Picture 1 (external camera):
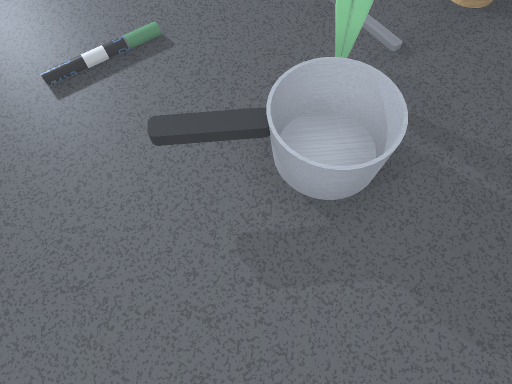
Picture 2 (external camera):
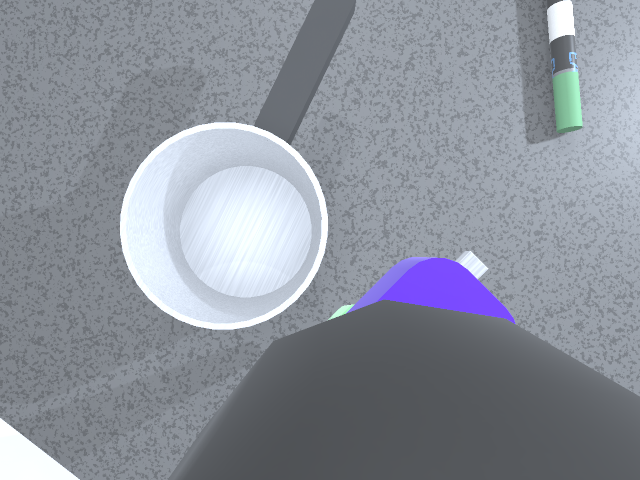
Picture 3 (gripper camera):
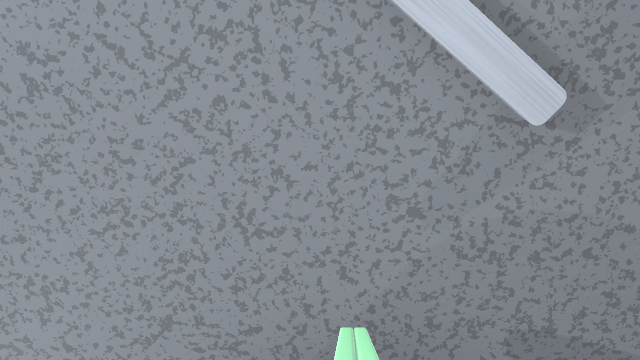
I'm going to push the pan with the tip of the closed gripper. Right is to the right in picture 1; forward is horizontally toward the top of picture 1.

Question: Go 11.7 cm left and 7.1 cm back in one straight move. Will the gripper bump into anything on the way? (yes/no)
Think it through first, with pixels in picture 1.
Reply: Path of the gripper's tip: [340, 62] to [224, 119]
Height above the table: 3.1 cm to 3.1 cm
After 3.7 cm, a finger hits the pan at [320, 58].
Answer: yes
